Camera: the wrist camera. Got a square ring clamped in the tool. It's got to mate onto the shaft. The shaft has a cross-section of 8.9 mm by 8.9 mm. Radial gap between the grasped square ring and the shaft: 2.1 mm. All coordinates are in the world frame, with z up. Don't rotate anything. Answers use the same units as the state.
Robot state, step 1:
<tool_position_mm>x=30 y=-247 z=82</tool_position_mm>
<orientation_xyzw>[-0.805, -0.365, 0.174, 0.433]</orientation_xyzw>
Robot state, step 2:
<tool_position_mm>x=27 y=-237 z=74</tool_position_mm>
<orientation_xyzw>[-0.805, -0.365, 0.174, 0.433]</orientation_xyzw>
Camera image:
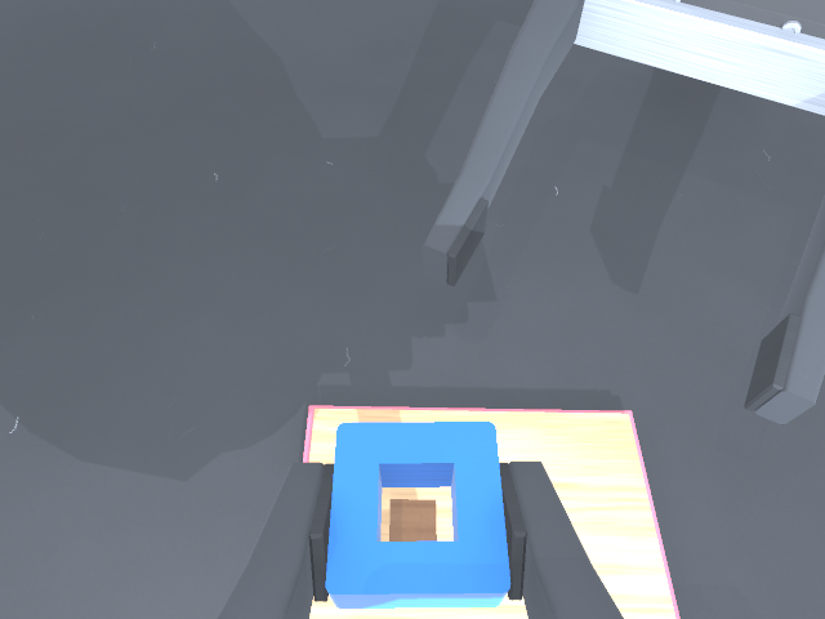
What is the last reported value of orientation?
[-0.805, -0.365, 0.174, 0.433]
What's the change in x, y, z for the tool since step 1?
x=-3 y=10 z=-8
